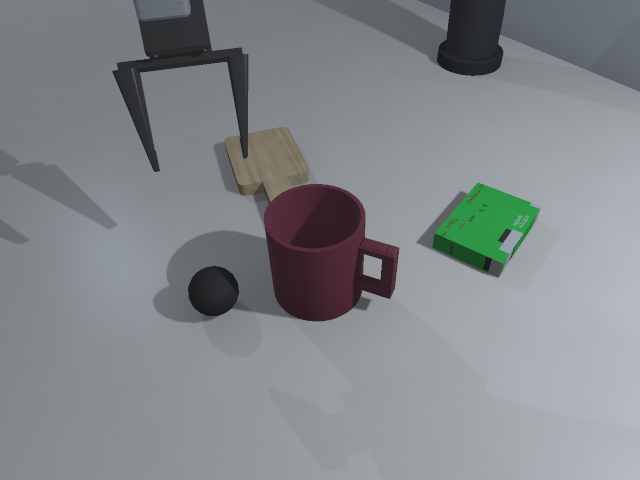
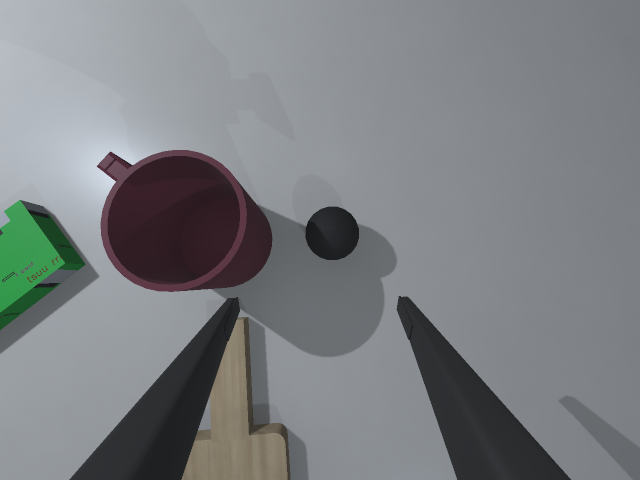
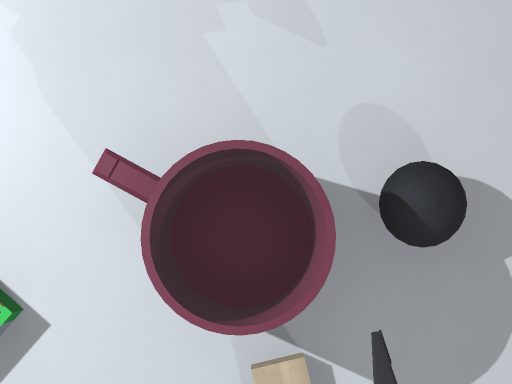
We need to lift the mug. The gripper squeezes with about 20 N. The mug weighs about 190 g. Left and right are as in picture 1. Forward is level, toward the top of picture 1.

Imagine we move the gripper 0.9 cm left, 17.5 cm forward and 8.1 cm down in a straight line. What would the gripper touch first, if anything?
Nothing
